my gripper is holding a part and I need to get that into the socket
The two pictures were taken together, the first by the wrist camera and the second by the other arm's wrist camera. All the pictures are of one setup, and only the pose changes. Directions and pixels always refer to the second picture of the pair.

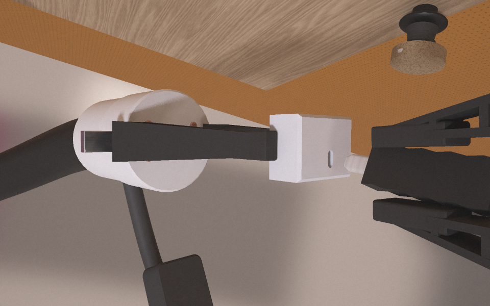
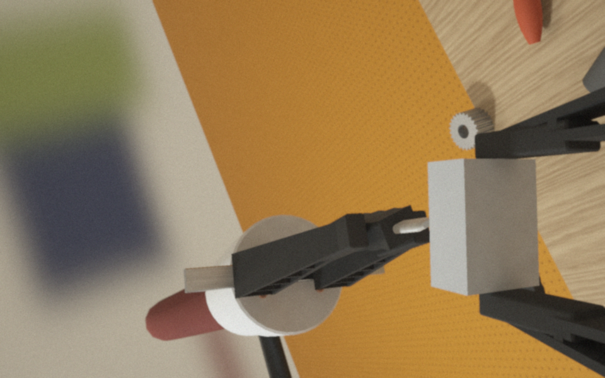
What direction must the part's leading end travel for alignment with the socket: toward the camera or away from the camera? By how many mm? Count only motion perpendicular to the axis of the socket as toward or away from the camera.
0.3 mm away
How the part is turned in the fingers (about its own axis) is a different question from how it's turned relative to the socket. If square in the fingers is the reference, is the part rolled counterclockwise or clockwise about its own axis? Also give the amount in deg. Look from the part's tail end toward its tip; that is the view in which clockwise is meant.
20° clockwise
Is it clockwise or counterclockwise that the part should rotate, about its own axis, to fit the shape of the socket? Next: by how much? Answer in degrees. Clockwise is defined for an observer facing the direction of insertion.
19° counterclockwise

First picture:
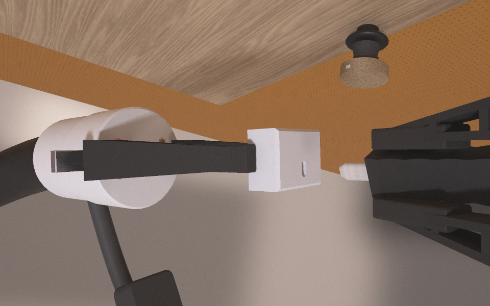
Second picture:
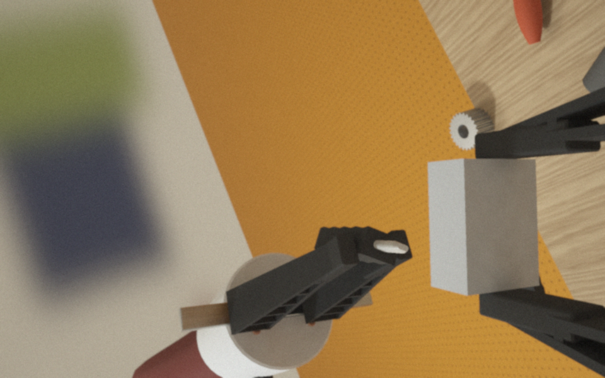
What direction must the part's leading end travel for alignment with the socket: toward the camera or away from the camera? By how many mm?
1.7 mm toward
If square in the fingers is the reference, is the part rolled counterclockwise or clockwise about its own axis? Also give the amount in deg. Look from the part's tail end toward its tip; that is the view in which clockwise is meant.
22° counterclockwise
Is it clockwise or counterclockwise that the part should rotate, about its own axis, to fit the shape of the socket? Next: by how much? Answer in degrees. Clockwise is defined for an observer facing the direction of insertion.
22° clockwise

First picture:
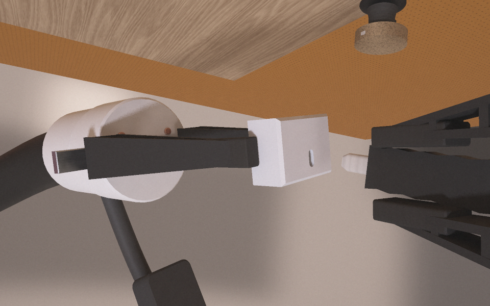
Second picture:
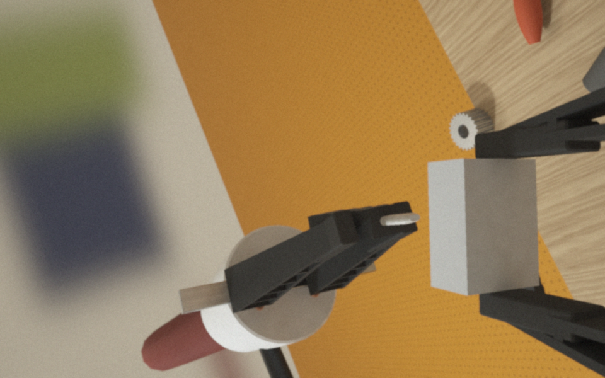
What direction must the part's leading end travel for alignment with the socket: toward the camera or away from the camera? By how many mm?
1.0 mm away
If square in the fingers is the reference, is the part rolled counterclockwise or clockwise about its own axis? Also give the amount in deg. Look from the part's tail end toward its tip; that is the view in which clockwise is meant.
2° clockwise
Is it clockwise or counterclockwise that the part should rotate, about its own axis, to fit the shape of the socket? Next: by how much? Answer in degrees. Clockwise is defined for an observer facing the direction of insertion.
7° counterclockwise
